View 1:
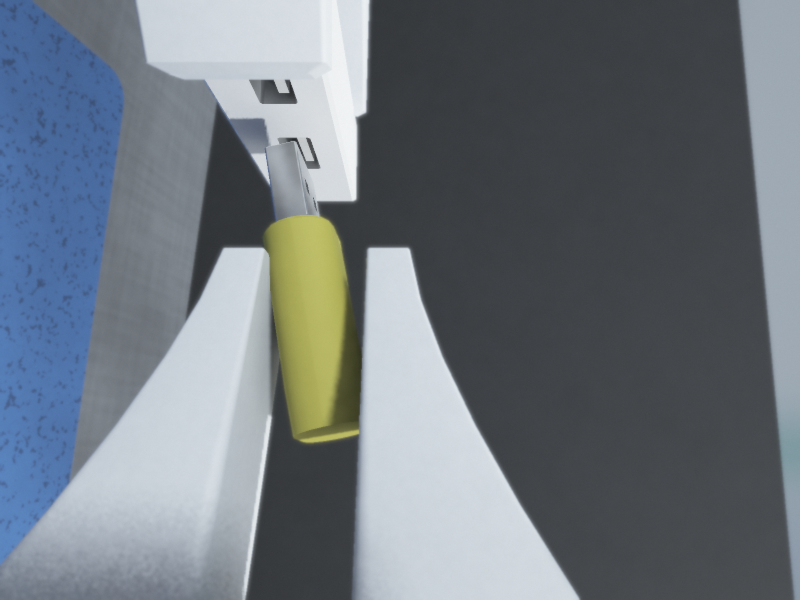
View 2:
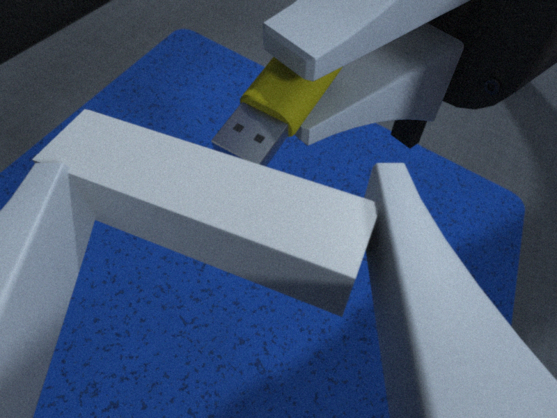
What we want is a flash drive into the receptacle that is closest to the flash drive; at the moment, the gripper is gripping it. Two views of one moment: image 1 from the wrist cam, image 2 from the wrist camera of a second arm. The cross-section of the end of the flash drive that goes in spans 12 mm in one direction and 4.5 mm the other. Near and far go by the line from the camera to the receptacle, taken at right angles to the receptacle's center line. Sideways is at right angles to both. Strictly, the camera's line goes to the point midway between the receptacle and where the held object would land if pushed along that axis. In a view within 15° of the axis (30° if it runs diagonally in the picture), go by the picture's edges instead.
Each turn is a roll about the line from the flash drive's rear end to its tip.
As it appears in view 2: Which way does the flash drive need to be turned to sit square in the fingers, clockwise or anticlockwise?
Anticlockwise
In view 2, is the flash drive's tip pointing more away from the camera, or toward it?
Toward
